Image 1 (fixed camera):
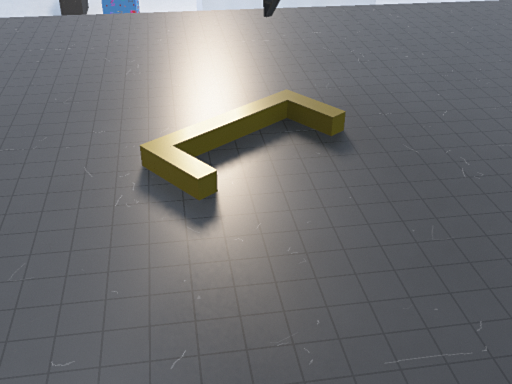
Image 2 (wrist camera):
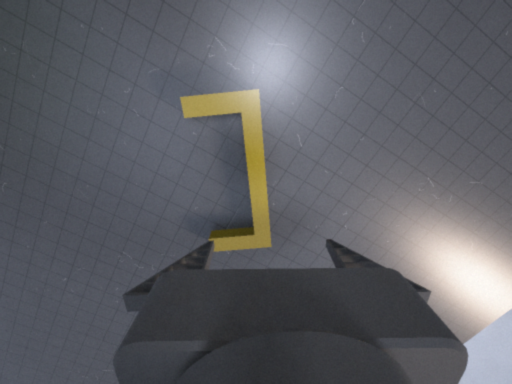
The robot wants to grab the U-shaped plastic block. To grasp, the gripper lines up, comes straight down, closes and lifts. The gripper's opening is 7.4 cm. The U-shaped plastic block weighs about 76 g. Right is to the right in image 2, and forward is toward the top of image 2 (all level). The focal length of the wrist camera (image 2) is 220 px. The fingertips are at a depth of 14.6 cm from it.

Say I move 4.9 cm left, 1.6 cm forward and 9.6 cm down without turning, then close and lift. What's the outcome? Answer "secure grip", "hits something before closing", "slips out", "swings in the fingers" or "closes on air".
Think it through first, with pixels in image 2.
Open fingertips: [181, 177] and [252, 176]
Their height above the table: 1.0 cm
Way in: a finger hits the U-shaped plastic block at [255, 181].
Answer: hits something before closing

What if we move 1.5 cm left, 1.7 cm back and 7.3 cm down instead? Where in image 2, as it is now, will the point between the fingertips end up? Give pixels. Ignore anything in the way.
[249, 215]

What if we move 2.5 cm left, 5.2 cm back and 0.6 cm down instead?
[235, 295]

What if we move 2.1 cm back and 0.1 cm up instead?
[269, 269]

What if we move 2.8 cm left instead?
[228, 243]
